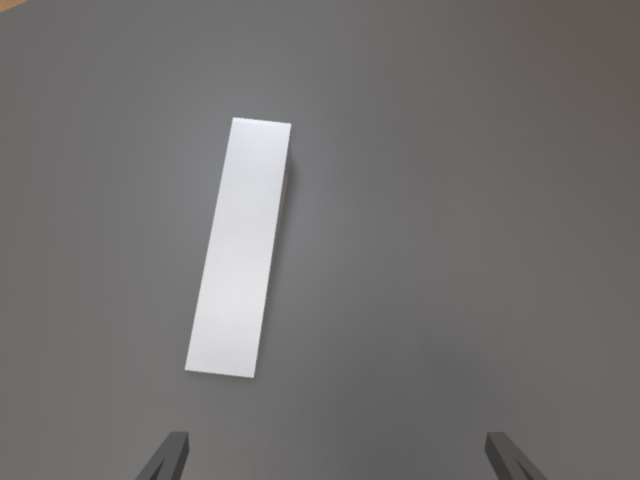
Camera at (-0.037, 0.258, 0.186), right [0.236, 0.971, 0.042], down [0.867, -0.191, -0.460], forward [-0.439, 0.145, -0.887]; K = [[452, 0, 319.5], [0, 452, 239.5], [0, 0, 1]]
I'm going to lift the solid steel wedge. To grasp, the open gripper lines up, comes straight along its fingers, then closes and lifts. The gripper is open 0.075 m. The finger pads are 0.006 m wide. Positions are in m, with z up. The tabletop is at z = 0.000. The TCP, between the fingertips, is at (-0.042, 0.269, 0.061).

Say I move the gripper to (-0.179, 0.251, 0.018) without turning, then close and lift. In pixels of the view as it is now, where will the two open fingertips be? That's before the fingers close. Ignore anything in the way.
(137, 141) and (300, 145)

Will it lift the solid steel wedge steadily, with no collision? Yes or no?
Yes
